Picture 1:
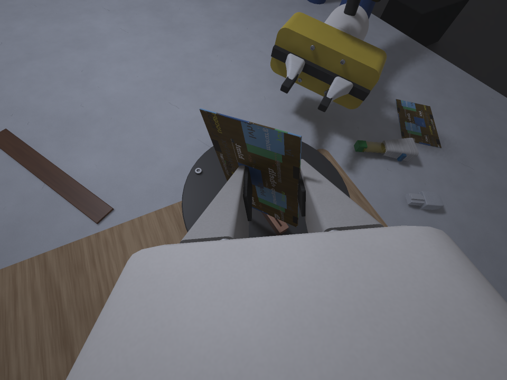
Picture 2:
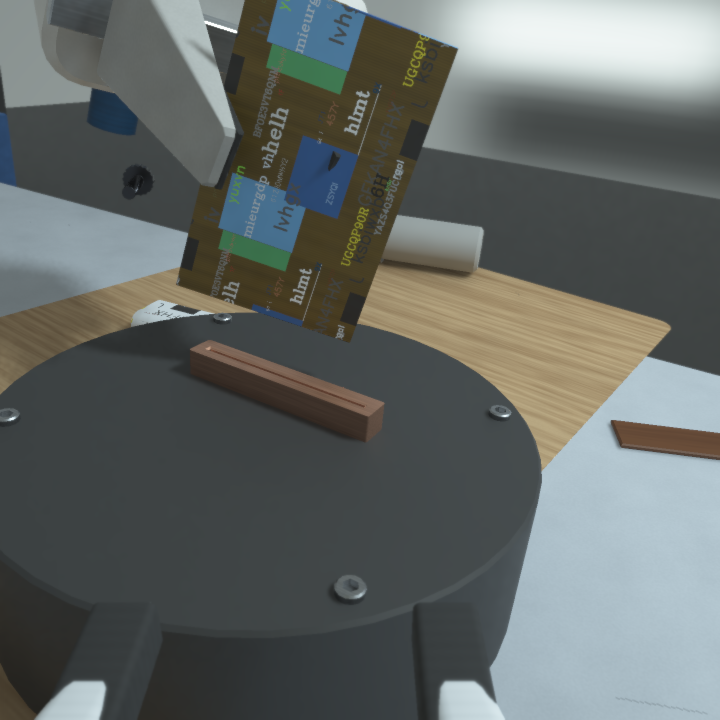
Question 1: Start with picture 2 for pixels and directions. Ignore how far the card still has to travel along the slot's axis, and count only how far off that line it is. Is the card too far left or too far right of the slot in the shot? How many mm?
Left, 6 mm
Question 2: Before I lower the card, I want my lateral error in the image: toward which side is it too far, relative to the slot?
The left.
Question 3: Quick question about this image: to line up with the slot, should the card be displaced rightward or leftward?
It should be displaced rightward.
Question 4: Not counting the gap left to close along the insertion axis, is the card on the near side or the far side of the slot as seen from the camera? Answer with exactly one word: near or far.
far
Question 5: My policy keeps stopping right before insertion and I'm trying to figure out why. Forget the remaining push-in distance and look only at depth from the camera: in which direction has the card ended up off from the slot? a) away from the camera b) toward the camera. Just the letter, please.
a
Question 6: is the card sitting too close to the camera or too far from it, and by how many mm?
too far from the camera, 16 mm
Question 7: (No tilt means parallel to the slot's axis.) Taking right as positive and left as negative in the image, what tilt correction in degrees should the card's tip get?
14°
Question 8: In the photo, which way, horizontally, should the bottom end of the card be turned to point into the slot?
Right
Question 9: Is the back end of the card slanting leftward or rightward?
It slants rightward.
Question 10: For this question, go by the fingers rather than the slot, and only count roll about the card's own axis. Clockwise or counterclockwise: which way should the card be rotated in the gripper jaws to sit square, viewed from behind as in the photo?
Counterclockwise
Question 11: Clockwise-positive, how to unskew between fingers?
-32°
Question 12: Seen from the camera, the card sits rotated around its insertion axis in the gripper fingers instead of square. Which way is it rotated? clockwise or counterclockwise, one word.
clockwise
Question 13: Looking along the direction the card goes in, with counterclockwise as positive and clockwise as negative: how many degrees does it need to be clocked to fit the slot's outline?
-27°
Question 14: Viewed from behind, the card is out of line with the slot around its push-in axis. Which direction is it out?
Counterclockwise
